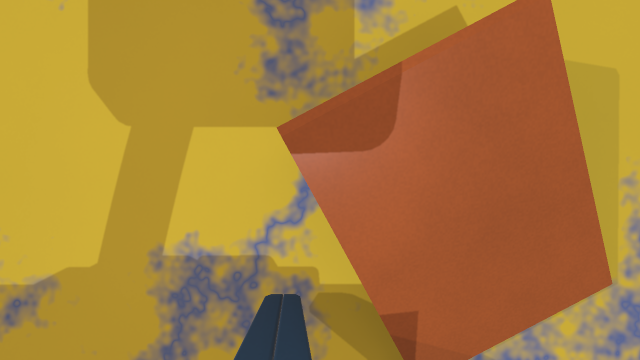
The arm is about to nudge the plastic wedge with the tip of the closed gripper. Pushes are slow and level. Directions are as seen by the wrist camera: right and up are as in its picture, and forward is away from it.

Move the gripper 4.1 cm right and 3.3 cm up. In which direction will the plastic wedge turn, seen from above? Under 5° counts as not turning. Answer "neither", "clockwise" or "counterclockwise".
neither

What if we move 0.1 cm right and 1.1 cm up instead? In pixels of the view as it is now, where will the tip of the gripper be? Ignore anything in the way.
[286, 257]

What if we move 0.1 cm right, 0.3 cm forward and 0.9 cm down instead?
[289, 331]

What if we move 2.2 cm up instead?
[283, 214]
